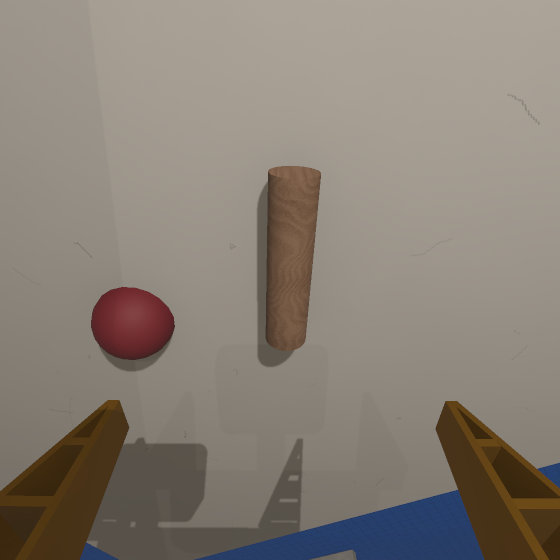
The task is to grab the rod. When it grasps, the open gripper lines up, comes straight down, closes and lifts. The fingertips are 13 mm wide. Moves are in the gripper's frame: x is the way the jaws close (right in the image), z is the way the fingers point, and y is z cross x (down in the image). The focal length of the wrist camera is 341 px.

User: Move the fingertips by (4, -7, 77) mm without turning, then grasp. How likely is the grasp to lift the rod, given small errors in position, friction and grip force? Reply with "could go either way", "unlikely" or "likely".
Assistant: could go either way
